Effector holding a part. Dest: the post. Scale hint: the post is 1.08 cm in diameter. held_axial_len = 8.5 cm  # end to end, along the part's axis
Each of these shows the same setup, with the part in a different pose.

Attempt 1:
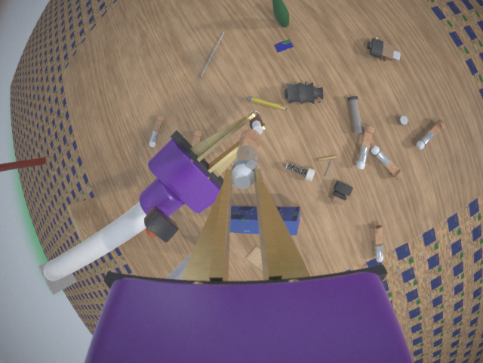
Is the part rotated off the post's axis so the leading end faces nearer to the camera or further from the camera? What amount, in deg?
0°
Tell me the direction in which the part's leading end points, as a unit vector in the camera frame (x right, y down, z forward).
[0.11, -0.54, 0.84]

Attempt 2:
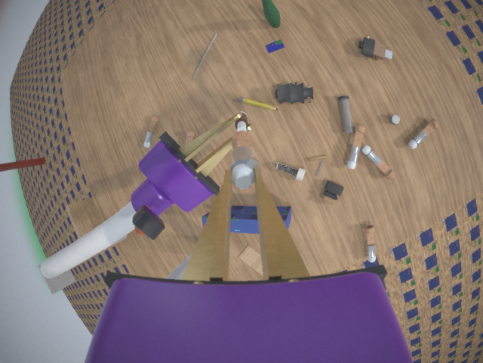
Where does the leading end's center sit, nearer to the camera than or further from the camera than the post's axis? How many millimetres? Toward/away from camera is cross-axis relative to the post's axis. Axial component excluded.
0.0 mm
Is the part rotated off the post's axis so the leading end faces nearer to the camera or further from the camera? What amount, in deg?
0°
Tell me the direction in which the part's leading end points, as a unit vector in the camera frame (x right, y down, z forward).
[-0.01, -0.52, 0.86]

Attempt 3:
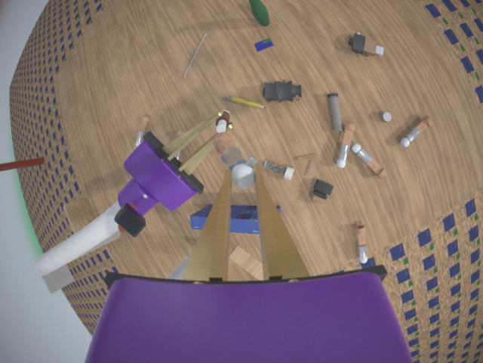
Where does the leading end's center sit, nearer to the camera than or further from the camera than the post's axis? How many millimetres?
further, 2.0 mm
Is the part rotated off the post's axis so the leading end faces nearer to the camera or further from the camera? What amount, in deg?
further, 4°
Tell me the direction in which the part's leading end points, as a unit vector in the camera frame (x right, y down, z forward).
[-0.27, -0.49, 0.83]

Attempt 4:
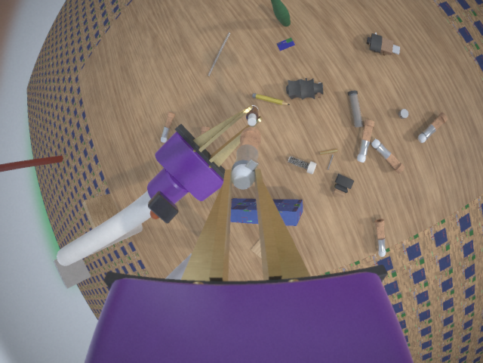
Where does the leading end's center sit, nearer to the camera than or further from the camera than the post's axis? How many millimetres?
further, 1.5 mm
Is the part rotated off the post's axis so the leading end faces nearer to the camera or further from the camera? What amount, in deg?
nearer, 3°
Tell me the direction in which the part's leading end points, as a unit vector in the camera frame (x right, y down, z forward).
[0.12, -0.56, 0.82]

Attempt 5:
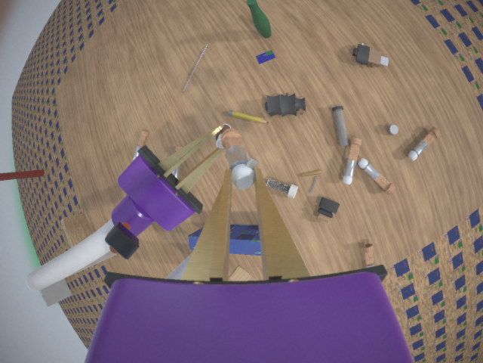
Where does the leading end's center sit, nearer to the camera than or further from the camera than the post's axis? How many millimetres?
nearer, 10.5 mm
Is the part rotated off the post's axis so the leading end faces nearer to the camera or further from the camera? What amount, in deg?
nearer, 5°
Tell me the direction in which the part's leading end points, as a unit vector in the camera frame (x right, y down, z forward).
[-0.16, -0.55, 0.82]

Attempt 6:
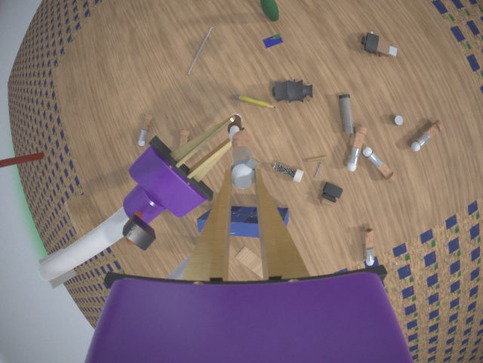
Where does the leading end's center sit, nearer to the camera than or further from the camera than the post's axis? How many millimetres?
nearer, 2.0 mm
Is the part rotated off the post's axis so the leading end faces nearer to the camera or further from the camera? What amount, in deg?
further, 3°
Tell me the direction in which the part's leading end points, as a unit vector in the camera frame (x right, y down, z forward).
[-0.01, -0.52, 0.86]
